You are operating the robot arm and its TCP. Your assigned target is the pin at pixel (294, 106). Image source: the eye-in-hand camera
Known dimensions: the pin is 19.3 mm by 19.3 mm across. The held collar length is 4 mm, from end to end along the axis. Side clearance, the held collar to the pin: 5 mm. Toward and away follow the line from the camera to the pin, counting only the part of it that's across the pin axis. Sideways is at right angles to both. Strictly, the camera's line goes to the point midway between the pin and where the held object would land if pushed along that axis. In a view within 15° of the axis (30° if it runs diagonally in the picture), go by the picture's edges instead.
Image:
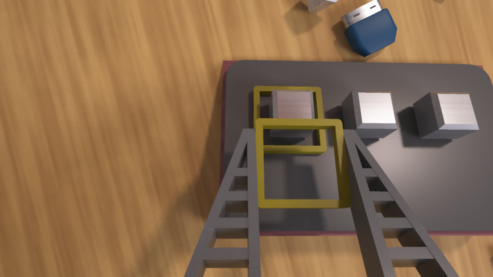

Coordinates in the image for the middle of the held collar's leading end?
(299, 163)
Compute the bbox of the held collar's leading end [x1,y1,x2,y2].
[254, 122, 347, 208]
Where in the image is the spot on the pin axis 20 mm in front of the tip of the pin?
(304, 84)
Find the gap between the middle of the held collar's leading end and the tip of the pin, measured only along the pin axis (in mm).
7 mm
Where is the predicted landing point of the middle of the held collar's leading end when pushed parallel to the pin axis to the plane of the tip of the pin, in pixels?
(295, 167)
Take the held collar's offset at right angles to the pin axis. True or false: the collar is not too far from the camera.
True
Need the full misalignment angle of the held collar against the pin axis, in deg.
0 degrees
